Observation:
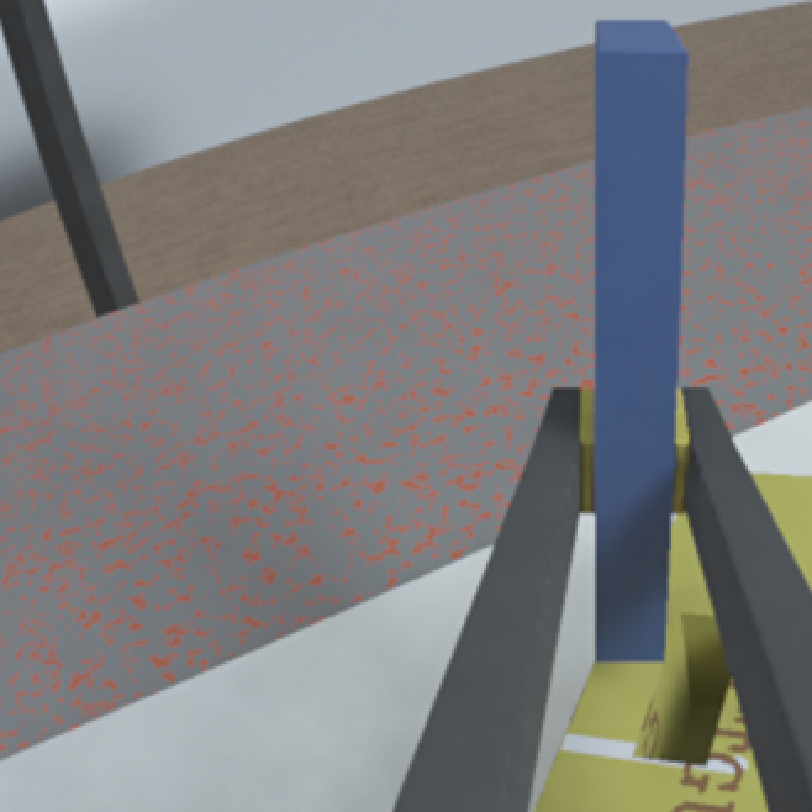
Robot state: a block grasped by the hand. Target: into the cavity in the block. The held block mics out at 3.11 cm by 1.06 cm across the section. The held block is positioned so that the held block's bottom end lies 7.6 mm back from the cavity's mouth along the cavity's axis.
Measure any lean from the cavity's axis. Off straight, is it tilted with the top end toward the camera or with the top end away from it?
Top away
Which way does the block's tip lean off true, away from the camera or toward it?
Toward
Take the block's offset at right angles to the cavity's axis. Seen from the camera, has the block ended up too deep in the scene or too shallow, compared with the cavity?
Too deep
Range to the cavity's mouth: 17.0 cm
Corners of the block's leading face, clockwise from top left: (598, 550), (652, 550), (661, 662), (598, 663)
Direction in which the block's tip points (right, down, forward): [0.00, 0.87, 0.49]
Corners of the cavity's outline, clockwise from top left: (680, 612), (747, 618), (706, 767), (631, 757)
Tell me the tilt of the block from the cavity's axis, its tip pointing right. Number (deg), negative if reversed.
-7.9
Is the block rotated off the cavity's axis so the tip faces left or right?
Left
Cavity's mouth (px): (692, 684)
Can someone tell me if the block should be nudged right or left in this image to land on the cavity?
It should be nudged right.
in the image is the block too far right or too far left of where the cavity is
too far left
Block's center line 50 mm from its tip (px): (632, 315)
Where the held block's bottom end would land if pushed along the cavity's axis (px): (632, 635)
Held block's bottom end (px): (627, 603)
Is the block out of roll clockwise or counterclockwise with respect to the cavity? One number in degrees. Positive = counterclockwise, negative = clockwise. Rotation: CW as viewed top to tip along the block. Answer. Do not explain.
17.0
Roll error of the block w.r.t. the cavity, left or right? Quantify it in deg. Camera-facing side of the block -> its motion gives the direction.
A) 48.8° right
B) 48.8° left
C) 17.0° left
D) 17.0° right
D
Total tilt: 9.1°
